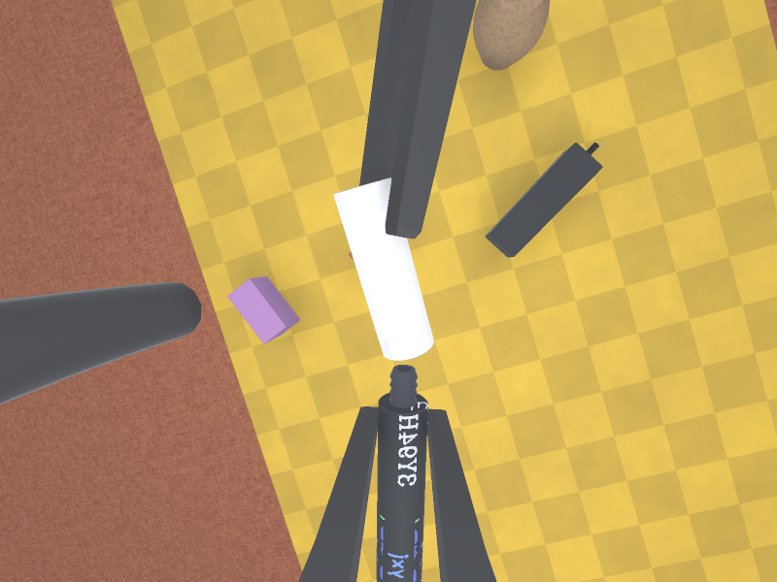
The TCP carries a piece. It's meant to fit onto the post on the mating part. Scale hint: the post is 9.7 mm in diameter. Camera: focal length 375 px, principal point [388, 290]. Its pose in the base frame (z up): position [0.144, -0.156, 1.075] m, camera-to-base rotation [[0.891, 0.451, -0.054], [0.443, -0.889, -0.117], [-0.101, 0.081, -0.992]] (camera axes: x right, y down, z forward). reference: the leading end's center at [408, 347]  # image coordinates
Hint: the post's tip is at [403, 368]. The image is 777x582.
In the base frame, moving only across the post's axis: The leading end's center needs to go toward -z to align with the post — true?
yes

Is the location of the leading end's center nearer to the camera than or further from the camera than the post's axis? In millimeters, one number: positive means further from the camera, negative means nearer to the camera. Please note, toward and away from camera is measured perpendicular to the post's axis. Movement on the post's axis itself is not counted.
-18.3

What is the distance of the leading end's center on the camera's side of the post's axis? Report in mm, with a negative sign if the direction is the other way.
18.3

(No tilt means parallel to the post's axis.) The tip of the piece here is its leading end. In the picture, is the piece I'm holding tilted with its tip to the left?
No

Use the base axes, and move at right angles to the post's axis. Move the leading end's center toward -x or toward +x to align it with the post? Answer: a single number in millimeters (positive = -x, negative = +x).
2.7

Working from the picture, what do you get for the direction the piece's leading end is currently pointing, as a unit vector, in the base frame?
[0.64, -0.73, -0.24]

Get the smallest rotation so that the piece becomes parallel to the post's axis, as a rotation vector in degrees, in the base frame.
[-8, -2, -15]

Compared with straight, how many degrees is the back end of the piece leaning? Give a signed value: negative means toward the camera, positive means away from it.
-8°

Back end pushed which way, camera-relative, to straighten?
Away from the camera.
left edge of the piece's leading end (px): [383, 352]
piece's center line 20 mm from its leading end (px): [390, 283]
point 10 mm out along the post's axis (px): [404, 341]
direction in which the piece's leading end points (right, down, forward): [0.27, 0.92, 0.29]
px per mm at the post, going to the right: 2.9
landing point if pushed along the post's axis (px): [407, 392]
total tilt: 18°
